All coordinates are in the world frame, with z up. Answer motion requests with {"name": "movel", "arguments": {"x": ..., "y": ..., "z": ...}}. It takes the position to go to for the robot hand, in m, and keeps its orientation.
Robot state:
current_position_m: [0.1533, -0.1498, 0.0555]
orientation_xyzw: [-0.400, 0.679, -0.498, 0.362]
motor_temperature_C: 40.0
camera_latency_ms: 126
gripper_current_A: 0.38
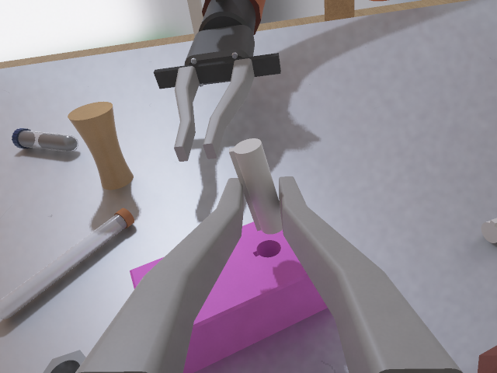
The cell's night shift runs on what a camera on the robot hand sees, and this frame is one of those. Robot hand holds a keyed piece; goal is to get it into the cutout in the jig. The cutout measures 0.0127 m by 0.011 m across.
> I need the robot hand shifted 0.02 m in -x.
{"name": "movel", "arguments": {"x": 0.1333, "y": -0.1498, "z": 0.0555}}
